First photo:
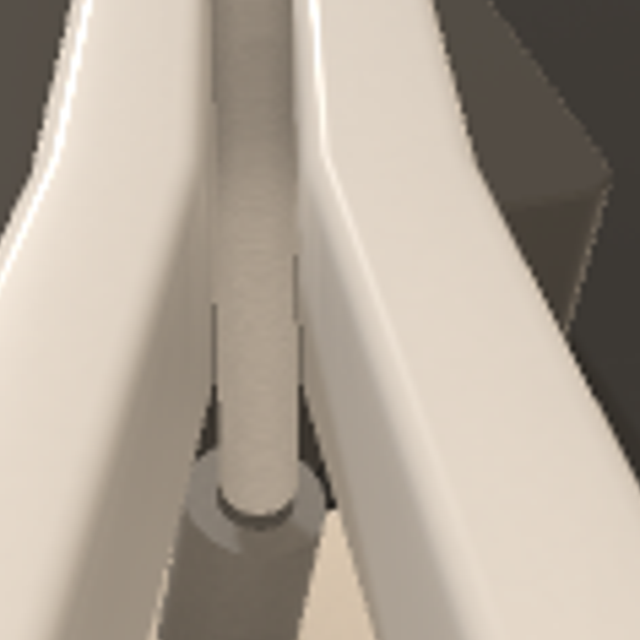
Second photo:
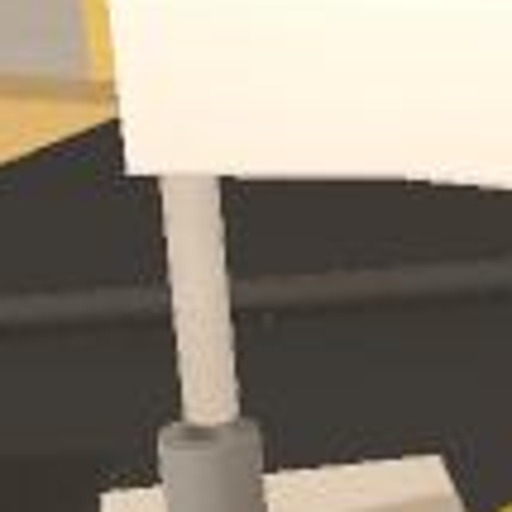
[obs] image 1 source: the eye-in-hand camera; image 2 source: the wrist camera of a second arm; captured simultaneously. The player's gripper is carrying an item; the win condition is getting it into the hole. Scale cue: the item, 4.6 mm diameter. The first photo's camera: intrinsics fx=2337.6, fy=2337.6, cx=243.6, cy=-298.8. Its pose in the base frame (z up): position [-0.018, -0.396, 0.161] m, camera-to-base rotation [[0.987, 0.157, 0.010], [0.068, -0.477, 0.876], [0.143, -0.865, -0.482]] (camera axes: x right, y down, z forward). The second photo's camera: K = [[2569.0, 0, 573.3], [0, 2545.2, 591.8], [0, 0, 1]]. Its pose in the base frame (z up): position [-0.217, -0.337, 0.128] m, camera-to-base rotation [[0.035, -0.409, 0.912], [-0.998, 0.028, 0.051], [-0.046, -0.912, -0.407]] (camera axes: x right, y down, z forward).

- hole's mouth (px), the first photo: [255, 498]
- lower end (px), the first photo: [259, 486]
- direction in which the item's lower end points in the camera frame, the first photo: [0.01, 0.86, 0.52]
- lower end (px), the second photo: [211, 414]
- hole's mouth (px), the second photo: [208, 432]
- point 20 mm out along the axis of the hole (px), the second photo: [183, 210]
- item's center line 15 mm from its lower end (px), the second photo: [196, 258]
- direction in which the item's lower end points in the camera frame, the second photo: [0.01, 0.84, 0.54]
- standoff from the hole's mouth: 1.6 mm
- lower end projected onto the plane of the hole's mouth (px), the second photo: [213, 432]
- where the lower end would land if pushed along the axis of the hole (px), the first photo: [255, 504]

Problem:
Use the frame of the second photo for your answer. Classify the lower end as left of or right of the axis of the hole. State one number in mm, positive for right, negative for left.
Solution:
0.5

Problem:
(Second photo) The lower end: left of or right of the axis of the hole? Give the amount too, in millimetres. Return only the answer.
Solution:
0.5 mm right

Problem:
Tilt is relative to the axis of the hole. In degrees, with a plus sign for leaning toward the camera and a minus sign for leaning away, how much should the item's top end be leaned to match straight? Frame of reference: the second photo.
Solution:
-9°

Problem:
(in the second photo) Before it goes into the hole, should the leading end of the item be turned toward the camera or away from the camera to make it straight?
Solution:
toward

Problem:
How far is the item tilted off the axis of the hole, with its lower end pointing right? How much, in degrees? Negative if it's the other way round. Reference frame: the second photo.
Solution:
-1
